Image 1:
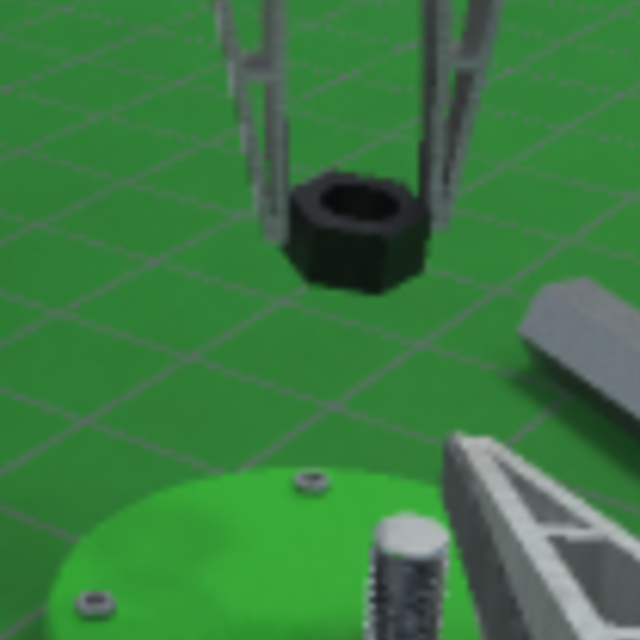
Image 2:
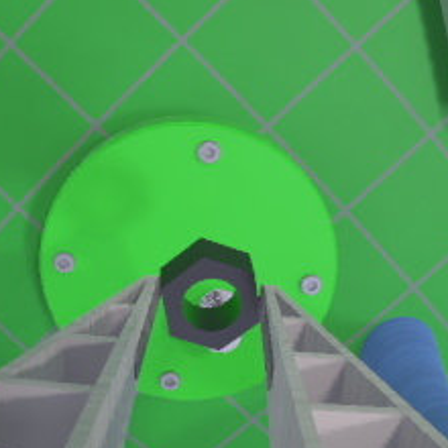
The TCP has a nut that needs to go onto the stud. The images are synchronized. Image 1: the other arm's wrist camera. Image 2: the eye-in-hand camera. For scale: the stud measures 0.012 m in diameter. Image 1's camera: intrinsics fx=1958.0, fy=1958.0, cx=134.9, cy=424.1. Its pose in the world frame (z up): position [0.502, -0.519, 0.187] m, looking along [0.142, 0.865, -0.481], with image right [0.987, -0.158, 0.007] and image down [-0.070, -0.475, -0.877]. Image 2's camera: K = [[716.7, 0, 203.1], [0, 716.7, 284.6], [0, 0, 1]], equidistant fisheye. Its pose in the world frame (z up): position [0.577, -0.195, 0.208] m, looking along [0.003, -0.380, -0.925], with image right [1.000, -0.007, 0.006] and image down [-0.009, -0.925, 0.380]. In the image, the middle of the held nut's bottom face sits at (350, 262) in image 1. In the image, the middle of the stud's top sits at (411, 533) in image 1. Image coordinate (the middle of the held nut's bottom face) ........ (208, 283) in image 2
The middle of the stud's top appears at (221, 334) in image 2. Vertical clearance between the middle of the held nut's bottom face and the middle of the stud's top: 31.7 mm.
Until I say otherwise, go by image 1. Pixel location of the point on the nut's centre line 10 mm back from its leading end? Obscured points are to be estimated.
(359, 203)
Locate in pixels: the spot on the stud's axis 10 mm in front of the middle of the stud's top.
(416, 475)
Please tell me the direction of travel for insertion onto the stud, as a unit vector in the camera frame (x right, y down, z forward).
[-0.01, 0.88, 0.48]
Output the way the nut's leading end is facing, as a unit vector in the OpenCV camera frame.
[-0.07, 0.83, 0.55]
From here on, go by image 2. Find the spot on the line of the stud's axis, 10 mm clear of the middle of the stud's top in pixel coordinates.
(222, 351)
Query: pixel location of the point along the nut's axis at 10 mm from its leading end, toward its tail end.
(211, 305)
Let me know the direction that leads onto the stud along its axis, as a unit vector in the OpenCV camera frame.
[-0.01, -0.38, 0.93]
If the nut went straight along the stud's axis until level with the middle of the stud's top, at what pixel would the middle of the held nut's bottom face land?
(207, 236)
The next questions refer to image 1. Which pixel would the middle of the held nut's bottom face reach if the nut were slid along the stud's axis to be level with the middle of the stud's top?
(339, 443)
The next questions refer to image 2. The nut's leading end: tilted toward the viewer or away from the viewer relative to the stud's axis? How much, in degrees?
toward, 5 degrees
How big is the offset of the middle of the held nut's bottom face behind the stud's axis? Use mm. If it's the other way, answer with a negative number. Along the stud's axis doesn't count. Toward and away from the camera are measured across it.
-28.3
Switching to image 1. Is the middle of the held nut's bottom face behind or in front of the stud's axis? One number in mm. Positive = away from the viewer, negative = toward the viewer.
25.8
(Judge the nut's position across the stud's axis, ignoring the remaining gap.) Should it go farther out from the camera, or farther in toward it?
Farther in toward the camera, 25.8 mm.
